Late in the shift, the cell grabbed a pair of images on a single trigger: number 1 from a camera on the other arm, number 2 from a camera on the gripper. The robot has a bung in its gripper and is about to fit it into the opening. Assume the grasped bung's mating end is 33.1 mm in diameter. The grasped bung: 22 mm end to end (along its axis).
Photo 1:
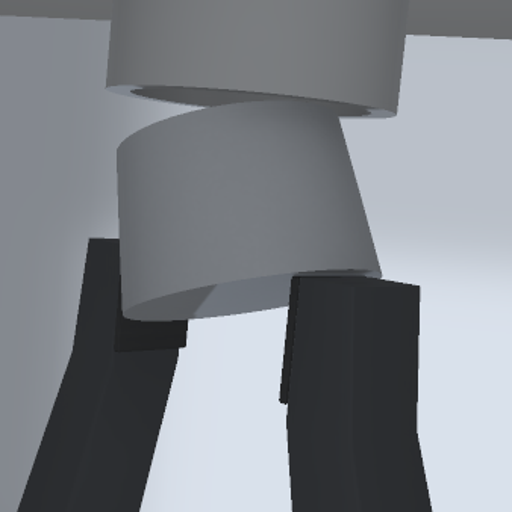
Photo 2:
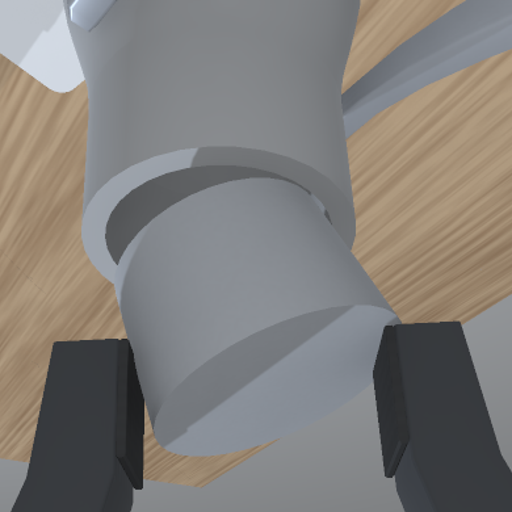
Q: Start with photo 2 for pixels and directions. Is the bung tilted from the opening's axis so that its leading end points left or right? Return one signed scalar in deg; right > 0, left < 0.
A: -20
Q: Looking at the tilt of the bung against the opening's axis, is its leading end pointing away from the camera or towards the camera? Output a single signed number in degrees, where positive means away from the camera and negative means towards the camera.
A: 1
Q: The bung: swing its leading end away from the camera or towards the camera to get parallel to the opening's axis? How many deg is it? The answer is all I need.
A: Towards, 1°
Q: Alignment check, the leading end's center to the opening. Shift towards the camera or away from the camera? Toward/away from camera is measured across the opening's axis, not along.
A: Away
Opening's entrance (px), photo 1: (250, 103)
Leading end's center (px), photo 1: (227, 140)
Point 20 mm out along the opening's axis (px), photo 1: (236, 245)
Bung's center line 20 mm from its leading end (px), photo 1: (249, 281)
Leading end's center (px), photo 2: (219, 258)
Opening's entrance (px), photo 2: (219, 242)
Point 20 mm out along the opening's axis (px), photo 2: (223, 362)
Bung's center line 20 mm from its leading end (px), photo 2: (274, 375)
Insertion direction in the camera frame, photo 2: [-0.04, -0.91, 0.42]
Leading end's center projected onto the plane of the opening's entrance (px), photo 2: (218, 227)
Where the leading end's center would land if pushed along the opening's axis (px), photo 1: (231, 100)
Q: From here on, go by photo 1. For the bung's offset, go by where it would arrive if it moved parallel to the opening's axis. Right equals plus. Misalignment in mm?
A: -2.6 mm
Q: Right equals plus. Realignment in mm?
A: 2.6 mm
